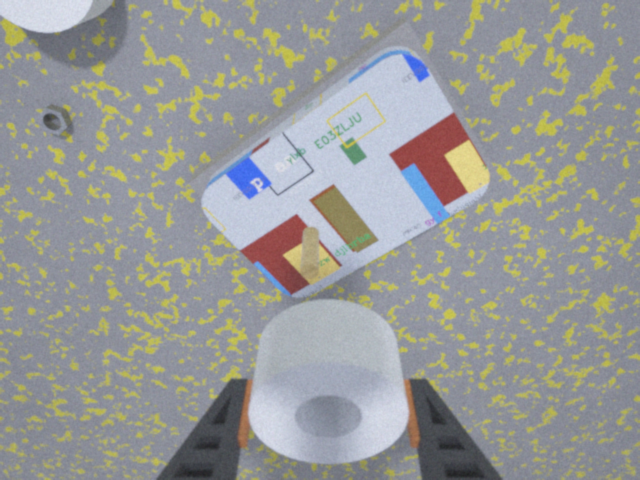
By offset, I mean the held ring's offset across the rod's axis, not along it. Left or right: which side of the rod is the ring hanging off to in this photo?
right

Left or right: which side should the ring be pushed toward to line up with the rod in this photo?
left

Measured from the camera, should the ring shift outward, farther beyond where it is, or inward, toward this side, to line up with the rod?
Outward

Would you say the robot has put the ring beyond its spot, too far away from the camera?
No

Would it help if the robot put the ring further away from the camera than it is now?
Yes
